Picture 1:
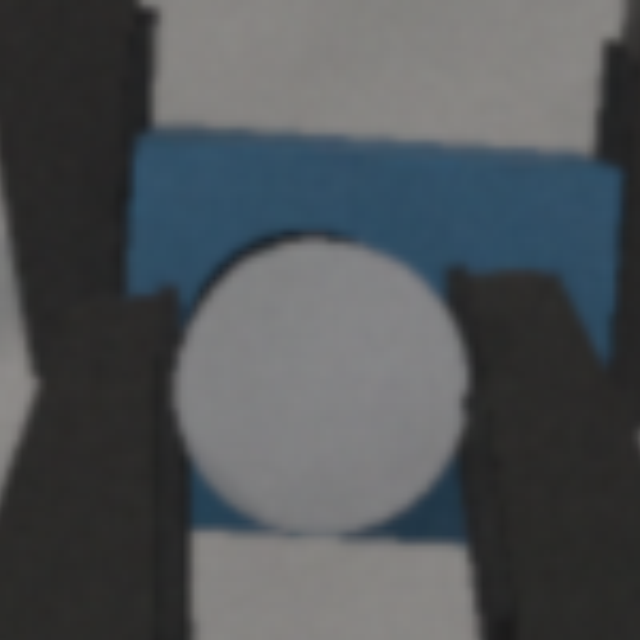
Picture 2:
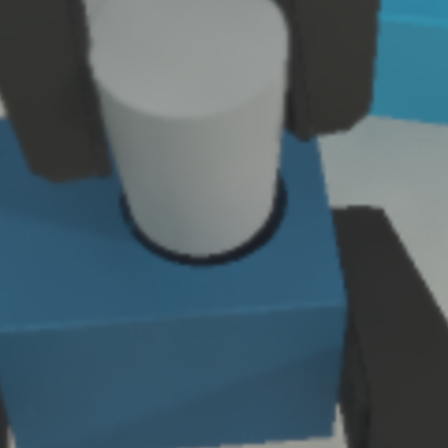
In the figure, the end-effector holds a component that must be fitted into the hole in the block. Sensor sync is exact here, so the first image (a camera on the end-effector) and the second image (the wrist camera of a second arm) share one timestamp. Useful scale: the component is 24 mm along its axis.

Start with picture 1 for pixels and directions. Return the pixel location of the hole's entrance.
(303, 349)
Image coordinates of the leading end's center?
(306, 350)
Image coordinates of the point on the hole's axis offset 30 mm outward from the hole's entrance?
(305, 420)
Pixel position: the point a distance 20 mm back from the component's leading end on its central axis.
(319, 380)
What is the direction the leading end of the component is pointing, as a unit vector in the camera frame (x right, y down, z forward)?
[-0.10, 0.03, 0.99]
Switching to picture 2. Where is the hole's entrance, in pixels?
(203, 197)
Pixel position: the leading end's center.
(201, 194)
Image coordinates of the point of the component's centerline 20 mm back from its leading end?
(190, 70)
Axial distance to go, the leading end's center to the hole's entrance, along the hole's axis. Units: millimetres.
0.6 mm
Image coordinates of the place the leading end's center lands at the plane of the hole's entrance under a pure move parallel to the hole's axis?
(201, 198)
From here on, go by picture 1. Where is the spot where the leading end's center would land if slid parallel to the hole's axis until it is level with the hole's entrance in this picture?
(306, 349)
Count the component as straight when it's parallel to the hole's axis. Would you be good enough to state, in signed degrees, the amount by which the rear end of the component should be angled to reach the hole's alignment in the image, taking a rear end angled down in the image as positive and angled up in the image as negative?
+3°
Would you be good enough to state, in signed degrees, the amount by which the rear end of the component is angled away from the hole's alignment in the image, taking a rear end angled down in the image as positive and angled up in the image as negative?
-3°
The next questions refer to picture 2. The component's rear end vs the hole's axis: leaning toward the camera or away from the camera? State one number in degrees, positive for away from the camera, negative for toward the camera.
-3
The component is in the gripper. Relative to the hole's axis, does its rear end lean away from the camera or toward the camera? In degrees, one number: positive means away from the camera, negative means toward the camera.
-3
